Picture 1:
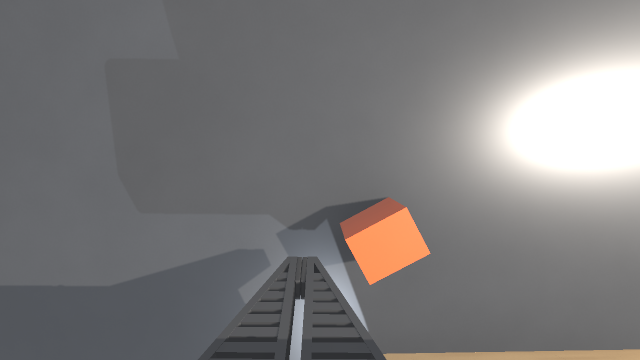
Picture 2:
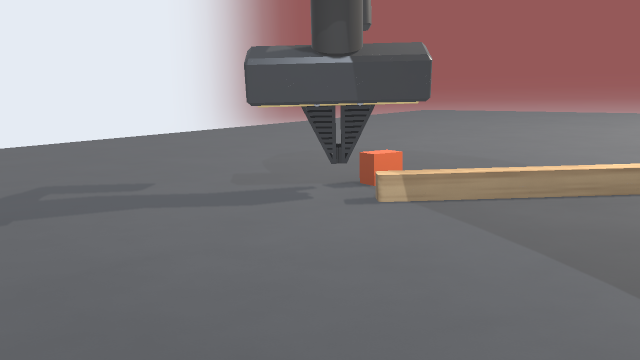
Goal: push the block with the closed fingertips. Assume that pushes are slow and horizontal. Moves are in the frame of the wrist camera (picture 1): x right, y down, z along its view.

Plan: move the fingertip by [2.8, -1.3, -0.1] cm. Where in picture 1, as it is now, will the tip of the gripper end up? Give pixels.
[364, 236]

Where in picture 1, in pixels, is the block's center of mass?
[380, 236]

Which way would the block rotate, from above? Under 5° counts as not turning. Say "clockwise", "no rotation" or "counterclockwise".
clockwise
